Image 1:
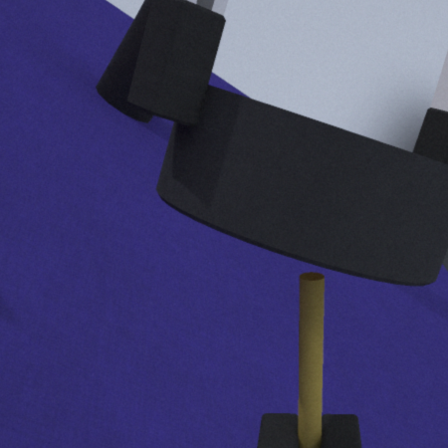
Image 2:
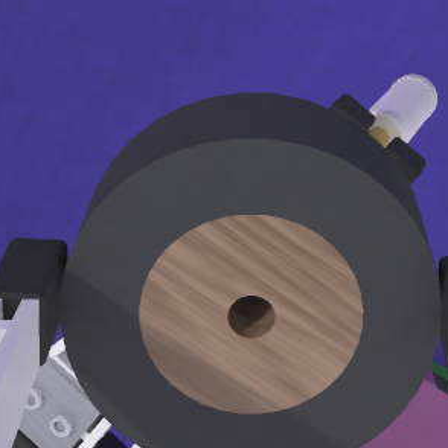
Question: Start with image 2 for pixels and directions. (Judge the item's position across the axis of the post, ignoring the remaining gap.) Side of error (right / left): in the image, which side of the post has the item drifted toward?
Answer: Left
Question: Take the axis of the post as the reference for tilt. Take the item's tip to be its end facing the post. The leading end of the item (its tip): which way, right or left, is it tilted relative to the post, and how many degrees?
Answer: Left, 19°
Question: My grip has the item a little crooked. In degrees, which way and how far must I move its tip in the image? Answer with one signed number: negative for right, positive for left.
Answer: -19°
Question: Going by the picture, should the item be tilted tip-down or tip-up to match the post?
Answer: tip-down
